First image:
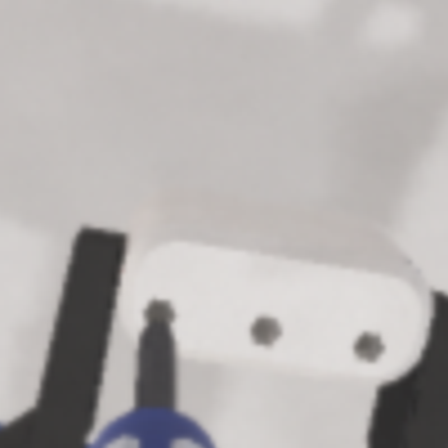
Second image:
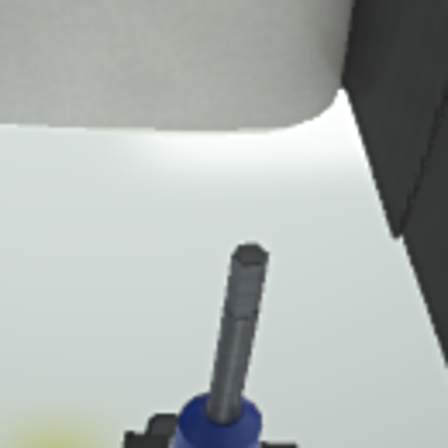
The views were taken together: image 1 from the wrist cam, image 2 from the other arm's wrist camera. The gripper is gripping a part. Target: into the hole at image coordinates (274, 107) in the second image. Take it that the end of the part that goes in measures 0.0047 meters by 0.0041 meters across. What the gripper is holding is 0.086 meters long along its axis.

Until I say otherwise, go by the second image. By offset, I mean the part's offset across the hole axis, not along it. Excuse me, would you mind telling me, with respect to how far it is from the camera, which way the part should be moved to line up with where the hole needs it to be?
Nearer the camera

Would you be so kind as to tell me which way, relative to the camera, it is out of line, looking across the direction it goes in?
Away from the camera
